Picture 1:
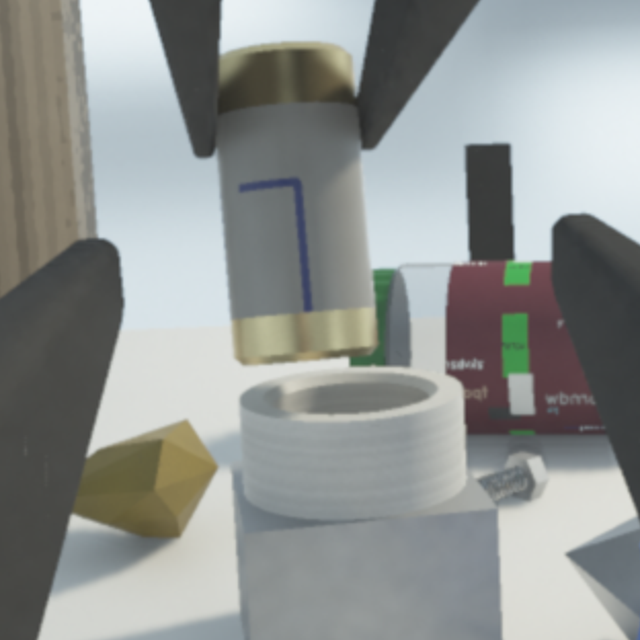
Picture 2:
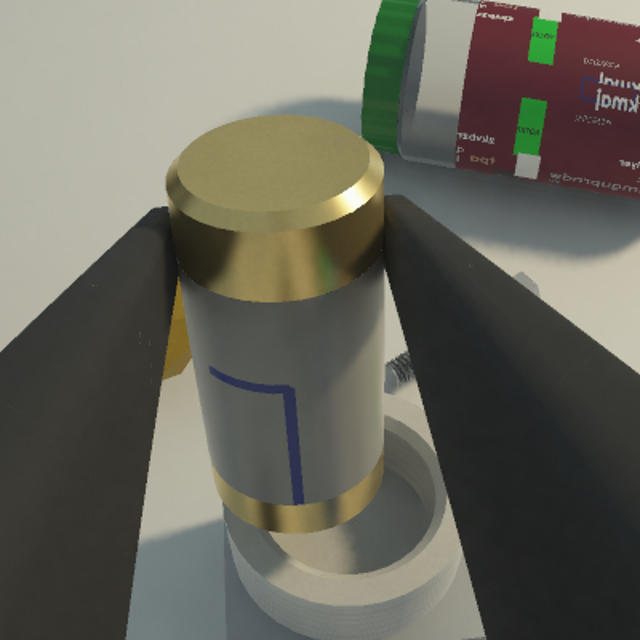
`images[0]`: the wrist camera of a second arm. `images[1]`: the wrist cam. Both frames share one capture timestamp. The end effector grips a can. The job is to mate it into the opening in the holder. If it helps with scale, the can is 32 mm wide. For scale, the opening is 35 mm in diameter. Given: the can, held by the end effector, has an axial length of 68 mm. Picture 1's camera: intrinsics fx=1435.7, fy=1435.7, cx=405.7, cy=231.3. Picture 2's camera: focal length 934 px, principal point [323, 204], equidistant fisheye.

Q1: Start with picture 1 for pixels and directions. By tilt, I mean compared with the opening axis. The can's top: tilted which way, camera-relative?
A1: Away from the camera.
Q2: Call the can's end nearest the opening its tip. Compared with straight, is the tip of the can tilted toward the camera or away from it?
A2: The tip is tilted 11° toward the camera.
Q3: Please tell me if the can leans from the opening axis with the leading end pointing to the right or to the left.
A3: Right
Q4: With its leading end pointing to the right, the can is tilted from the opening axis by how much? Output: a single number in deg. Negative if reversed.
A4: 2
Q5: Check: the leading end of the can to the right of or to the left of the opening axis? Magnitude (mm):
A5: Left, 9.4 mm
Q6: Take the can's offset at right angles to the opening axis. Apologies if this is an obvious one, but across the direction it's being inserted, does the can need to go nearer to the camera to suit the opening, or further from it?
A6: further
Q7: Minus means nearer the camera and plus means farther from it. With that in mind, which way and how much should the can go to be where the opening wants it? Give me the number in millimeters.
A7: +1.1 mm
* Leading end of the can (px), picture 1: [306, 360]
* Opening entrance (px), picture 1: [350, 392]
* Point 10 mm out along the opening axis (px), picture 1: [348, 347]
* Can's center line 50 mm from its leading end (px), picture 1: [287, 135]
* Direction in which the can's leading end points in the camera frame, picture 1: [0.09, 0.99, -0.06]
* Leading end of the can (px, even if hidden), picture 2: [298, 473]
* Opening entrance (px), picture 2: [348, 490]
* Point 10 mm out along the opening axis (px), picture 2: [348, 464]
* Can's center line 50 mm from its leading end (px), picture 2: [281, 261]
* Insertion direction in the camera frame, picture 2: [0.01, 0.72, 0.69]
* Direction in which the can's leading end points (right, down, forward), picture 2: [0.04, 0.84, 0.54]
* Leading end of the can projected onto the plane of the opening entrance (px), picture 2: [300, 493]
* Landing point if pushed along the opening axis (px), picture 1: [308, 395]
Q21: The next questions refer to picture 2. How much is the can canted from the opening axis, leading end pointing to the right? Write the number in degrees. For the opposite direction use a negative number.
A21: 1
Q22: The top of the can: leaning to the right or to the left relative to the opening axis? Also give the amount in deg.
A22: Left, 1 degree
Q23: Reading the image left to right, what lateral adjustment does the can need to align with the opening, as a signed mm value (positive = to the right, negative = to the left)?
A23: +9.4 mm
